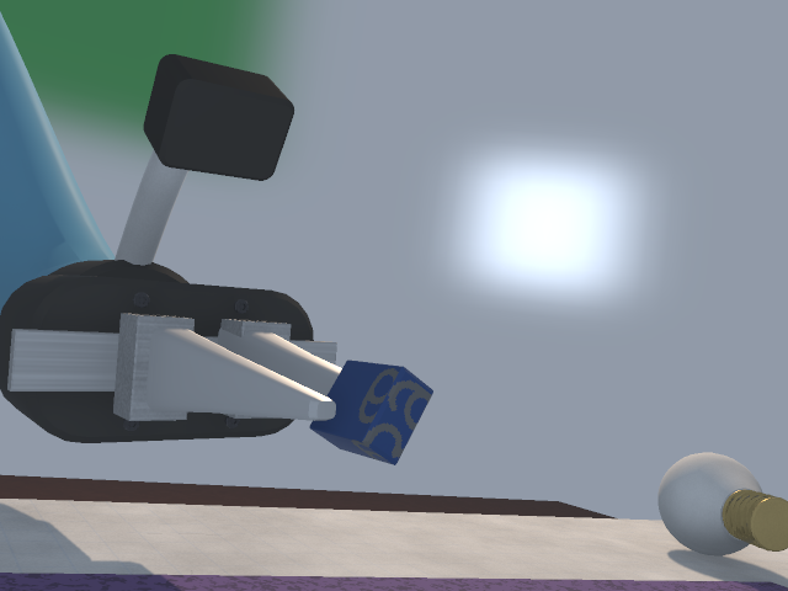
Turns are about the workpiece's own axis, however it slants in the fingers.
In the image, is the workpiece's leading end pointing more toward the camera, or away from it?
toward
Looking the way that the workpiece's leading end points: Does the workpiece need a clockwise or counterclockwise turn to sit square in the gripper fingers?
clockwise
